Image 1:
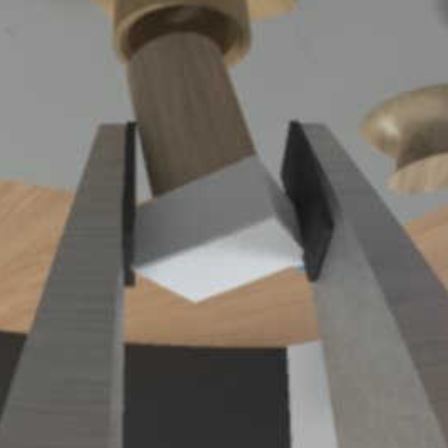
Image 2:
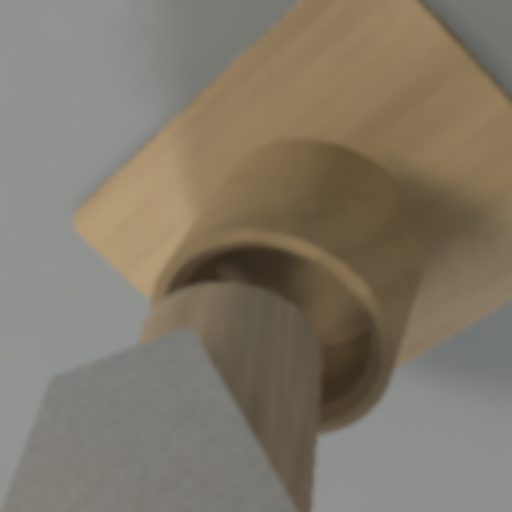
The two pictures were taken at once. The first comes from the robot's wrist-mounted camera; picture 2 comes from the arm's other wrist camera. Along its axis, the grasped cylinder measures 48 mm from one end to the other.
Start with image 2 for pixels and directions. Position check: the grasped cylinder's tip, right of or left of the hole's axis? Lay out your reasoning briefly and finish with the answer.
Tip at (230,350), hole at (269,339)
Gap along the axis ≈ 4.2 mm
Pushed straight in, it lands at (241,330)
Its miss has a component of 29.7 px left
Scale that way ≈ 8.11 px/mm
Offset = 29.7 / 8.11 = 3.7 mm
Final answer: Left
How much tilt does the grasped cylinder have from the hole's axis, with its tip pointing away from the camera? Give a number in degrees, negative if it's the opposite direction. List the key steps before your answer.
Tip at (230,350)
10 mm back along its center line: (221,413)
If it were straight, that would be at (203,403)
The difference has a component of 2.4 px away from the camera
At about 6.13 px/mm, that's 2.4 / 6.13 = 0.4 mm
Its back end leans asin(0.4 / 10) = 2° that way, so its tip points toward the camera
Final answer: -2
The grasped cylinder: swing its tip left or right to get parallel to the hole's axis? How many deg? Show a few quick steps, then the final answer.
Tip at (230,350)
10 mm back along its center line: (221,413)
If it were straight, that would be at (203,403)
The difference has a component of 20.4 px right
At about 8.73 px/mm, that's 20.4 / 8.73 = 2.3 mm
Its back end leans asin(2.3 / 10) = 13° that way, so its tip points left
Final answer: Right, 13 degrees
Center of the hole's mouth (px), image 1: (182,44)
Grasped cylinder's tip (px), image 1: (174,68)
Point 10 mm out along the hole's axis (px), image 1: (184,82)
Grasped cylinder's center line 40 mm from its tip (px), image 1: (218,226)
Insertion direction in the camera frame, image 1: [0.00, -0.87, 0.49]
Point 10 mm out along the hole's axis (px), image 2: (245,390)
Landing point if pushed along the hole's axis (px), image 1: (173,52)
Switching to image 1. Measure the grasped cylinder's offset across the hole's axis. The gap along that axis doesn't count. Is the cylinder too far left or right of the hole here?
left
